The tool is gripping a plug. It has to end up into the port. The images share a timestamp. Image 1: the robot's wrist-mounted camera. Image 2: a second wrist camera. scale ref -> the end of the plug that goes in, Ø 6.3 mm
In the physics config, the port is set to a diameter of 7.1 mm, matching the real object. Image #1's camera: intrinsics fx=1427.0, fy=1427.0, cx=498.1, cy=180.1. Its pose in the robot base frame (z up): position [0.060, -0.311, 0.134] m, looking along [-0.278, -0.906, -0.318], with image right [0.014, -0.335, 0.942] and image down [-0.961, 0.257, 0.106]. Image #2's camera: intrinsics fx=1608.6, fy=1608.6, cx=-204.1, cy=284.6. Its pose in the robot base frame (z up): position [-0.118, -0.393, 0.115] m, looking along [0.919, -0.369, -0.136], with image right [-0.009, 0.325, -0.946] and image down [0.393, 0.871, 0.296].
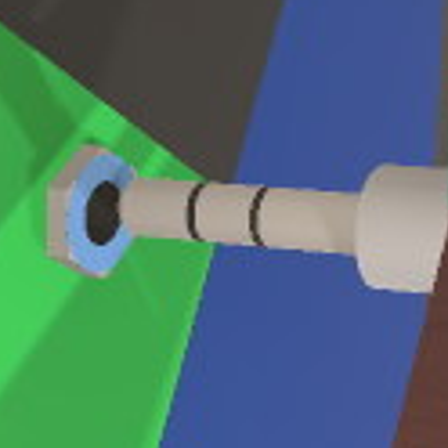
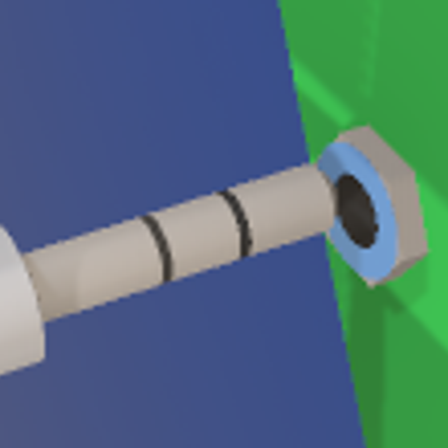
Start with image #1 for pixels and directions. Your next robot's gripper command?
Tilt the plug's back end 2° down in the image, pivoting on its leading end. Move the plug 0.0012 m down in the image and 0.0022 m closer to the camera. Then guide it straight in.
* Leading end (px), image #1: (129, 205)
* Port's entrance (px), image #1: (103, 213)
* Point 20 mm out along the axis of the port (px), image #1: (267, 235)
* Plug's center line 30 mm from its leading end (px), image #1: (380, 226)
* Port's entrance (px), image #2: (355, 211)
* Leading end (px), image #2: (326, 194)
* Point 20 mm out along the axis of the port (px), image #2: (153, 276)
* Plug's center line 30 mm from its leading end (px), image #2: (17, 293)
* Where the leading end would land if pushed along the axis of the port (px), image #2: (342, 189)
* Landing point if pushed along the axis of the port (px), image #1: (116, 203)
